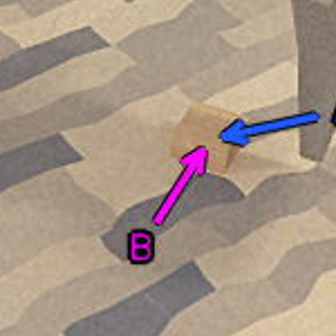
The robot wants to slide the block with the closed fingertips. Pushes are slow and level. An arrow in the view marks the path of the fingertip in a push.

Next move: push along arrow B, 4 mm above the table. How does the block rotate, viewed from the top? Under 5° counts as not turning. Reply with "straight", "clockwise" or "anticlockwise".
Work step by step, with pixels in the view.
The push goes from [157, 221] to [201, 151].
In the view, it goes mostly up.
The center of mass is at [209, 137].
The push's line passes through the center of mass.
Pushing up, through the center of mass, slides it with almost no turn.
Answer: straight
